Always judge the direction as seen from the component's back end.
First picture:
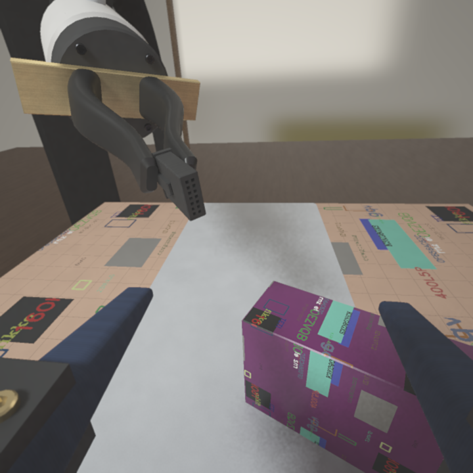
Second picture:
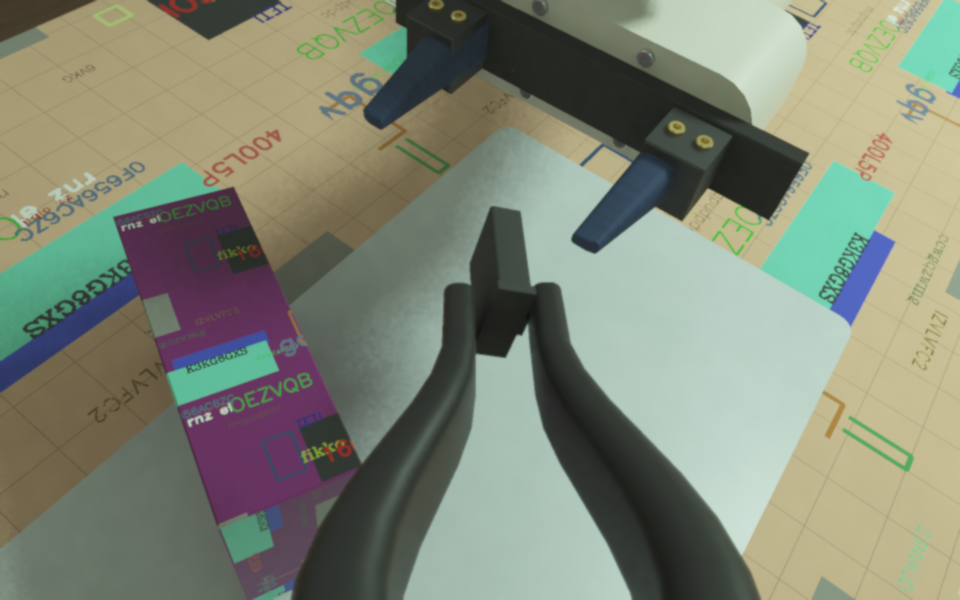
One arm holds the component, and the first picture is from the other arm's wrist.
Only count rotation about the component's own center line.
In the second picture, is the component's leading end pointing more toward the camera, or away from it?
away
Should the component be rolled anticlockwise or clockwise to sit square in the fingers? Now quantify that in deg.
anticlockwise, 16 degrees
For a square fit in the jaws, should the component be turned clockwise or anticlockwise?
anticlockwise
